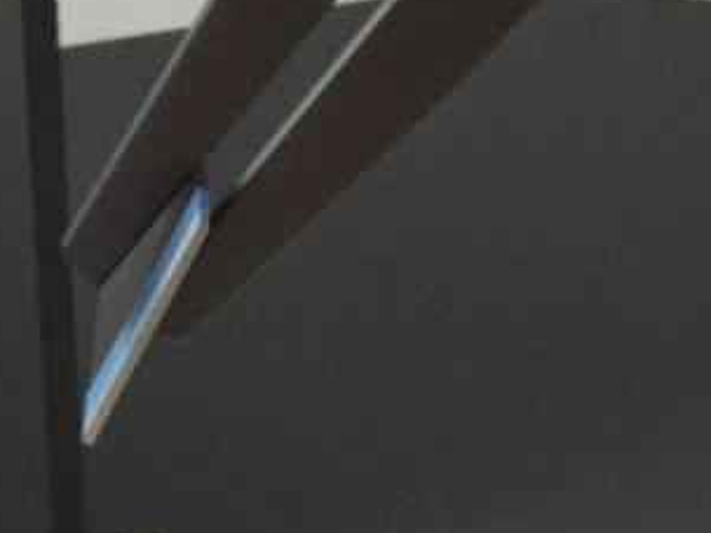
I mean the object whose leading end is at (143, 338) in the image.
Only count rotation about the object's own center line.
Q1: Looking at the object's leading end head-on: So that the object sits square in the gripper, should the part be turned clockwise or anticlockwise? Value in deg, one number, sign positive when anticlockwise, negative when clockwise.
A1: -16
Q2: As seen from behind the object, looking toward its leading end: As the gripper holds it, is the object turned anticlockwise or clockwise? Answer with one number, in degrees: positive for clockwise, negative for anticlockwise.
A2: 16
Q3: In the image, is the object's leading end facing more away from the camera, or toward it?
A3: toward
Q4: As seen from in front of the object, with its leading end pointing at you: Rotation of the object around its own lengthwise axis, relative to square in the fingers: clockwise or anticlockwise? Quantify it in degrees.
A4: 16° anticlockwise
